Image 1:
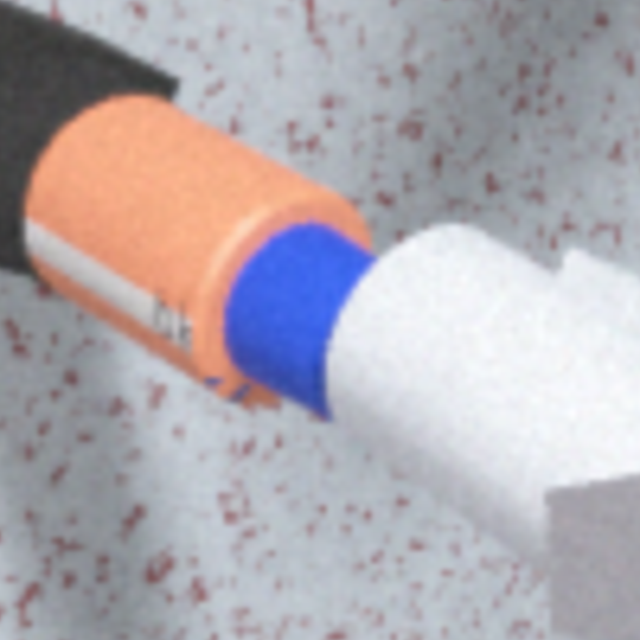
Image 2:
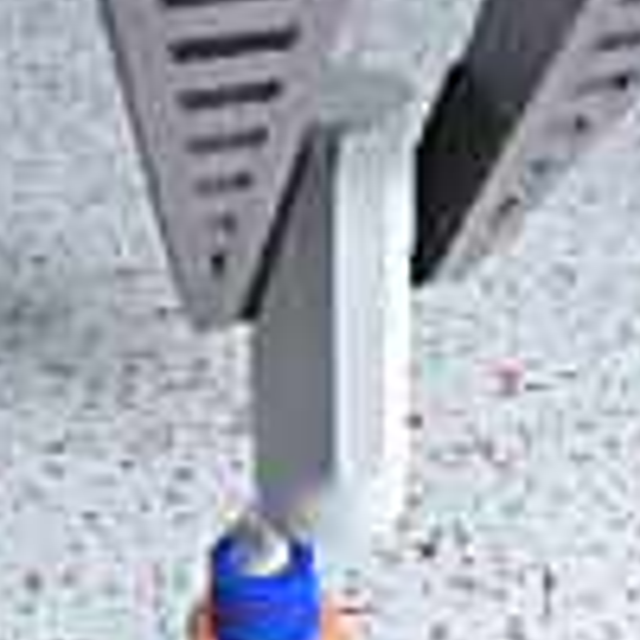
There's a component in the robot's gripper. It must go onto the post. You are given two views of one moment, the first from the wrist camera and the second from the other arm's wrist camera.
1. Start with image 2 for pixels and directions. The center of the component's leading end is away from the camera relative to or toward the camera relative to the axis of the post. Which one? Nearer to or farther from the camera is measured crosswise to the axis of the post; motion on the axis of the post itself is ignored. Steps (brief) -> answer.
Image 2: leading end at (328, 502), post at (257, 512)
Image 1: leading end at (419, 336), post at (434, 388)
Let g be the gap along the axis, d the offset away from image 2's camera, and s the offset to the right in image 2
s ≈ 7.7 mm
In image 2 it looks 0.5 mm out along the axis: 0.79 g + 0.62 d - 0.02 s = 0.5
In image 1 it looks -2.5 mm across the axis (down is positive): 1.0 d - 0.06 s = -2.5
Solving: g = 2.4 mm, d = -2.0 mm
Answer: toward

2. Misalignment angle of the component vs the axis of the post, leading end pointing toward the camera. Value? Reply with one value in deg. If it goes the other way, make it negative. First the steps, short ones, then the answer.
Leading end at (328, 502)
30 mm back along its center line: (328, 251)
If it were straight, that would be at (319, 257)
The difference has a component of 6.8 px away from the camera
At about 4.85 px/mm, that's 6.8 / 4.85 = 1.4 mm
Its back end leans asin(1.4 / 30) = 3° that way, so its leading end points toward the camera
Answer: 3

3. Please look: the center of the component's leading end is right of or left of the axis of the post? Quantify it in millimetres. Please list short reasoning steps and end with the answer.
Leading end at (328, 502), post at (257, 512)
Gap along the axis ≈ 2.3 mm
Pushed straight on, it lands at (328, 520)
Its miss has a component of 71.1 px right
Scale that way ≈ 9.19 px/mm
Offset = 71.1 / 9.19 = 7.7 mm
Answer: 7.7 mm right

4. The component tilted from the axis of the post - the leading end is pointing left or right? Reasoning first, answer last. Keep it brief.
Leading end at (328, 502)
30 mm back along its center line: (328, 251)
If it were straight, that would be at (319, 257)
The difference has a component of 9.8 px right
At about 10.16 px/mm, that's 9.8 / 10.16 = 1.0 mm
Its back end leans asin(1.0 / 30) = 2° that way, so its leading end points left
Answer: left
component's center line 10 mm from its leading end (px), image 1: (522, 403)
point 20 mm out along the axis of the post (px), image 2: (247, 357)
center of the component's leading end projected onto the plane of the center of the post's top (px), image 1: (394, 322)
